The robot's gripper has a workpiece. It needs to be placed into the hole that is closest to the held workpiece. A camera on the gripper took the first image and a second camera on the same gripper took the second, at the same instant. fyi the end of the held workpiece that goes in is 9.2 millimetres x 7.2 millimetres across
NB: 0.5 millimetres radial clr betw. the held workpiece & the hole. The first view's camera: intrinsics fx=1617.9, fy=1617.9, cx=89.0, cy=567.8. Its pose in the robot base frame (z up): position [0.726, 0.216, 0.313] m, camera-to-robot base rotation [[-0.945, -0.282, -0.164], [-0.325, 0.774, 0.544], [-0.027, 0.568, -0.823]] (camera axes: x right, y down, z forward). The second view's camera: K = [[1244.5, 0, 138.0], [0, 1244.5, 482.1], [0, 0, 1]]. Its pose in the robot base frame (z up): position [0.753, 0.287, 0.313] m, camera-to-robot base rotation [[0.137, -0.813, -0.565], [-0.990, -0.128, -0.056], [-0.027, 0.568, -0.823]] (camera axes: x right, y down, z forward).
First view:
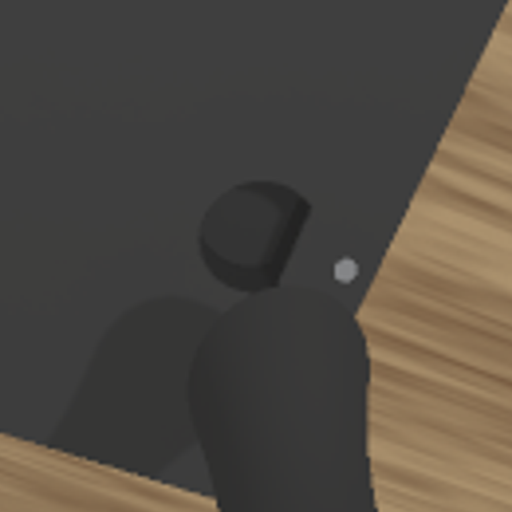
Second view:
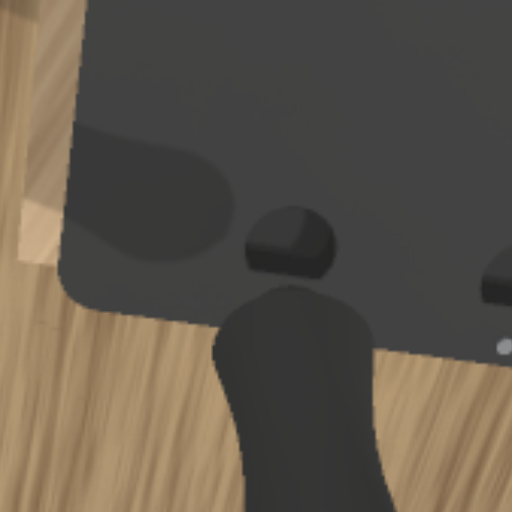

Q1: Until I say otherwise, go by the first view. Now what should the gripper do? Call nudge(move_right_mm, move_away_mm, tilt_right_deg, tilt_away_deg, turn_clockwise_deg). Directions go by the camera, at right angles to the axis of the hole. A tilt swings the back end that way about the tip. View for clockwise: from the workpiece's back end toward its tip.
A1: nudge(0.2, -1.4, 0, 0, 6)
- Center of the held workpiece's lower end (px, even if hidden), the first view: (272, 346)
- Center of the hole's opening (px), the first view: (258, 239)
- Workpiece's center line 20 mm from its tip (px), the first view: (292, 481)
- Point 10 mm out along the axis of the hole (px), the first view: (266, 289)
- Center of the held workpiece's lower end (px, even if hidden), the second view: (288, 324)
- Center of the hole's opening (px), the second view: (290, 250)
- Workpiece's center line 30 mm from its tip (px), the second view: (315, 494)
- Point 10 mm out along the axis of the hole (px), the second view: (297, 289)
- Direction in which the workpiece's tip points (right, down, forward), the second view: [0.03, -0.57, 0.82]
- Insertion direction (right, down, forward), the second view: [0.03, -0.57, 0.82]
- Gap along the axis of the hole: 0.0174 m
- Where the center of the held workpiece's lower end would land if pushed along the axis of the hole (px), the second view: (277, 253)
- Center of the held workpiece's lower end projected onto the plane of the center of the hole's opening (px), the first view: (259, 255)
